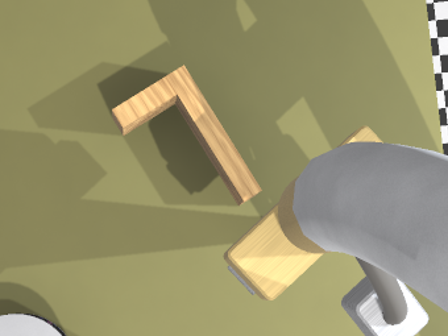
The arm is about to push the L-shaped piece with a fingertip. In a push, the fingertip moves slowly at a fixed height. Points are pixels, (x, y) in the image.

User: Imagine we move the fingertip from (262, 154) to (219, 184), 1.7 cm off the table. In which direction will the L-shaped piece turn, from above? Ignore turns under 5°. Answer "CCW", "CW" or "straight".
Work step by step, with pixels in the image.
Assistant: In the image, it goes mostly left.
The center of mass is at (191, 128).
The push's line passes below the center of mass.
Pushing left, below the center of mass, turns it clockwise.
Answer: CW
